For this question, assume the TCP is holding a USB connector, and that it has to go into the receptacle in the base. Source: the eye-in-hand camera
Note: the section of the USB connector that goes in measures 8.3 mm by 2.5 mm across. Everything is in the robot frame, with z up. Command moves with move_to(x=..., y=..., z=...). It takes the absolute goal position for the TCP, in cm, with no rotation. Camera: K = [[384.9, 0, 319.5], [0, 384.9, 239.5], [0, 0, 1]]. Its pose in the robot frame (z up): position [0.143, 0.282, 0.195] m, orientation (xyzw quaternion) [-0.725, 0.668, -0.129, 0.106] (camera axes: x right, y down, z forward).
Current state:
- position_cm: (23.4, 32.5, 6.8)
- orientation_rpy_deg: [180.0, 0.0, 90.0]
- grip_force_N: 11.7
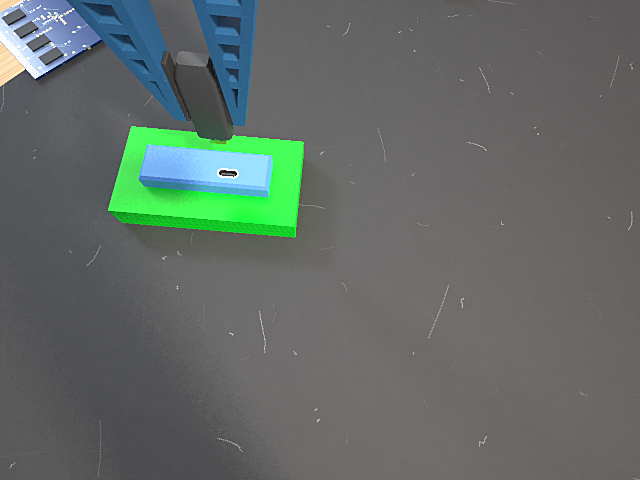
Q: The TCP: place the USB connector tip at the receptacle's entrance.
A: move_to(x=23.3, y=32.6, z=4.2)
